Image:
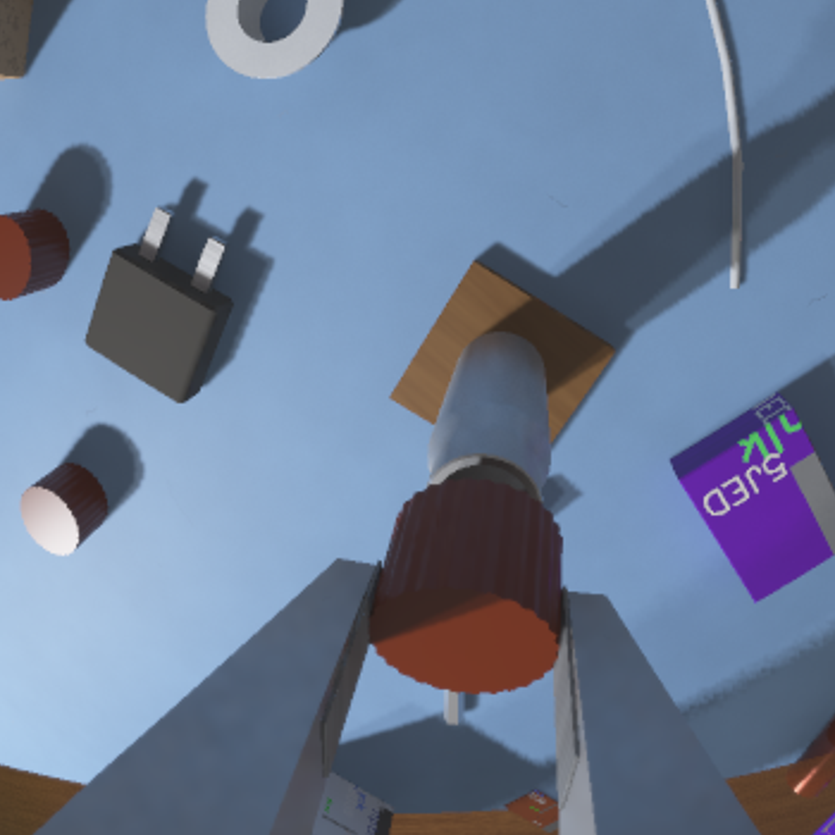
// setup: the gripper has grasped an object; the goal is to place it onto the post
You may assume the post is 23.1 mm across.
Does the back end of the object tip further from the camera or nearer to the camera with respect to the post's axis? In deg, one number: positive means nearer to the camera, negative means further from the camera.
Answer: -16
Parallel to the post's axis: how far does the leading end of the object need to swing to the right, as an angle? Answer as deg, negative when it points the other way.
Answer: -1
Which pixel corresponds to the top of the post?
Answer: [482, 509]
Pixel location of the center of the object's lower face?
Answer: [478, 539]
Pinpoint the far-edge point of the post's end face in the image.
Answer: [476, 556]
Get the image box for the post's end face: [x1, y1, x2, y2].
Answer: [425, 457, 540, 557]
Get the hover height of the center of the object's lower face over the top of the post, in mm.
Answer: 11.4 mm
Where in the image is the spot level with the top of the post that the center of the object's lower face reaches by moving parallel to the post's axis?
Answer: [482, 509]
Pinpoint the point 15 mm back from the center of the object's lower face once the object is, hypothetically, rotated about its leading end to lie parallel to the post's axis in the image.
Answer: [471, 588]
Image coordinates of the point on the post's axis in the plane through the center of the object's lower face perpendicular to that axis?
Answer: [478, 539]
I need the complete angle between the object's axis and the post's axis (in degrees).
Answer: 16°
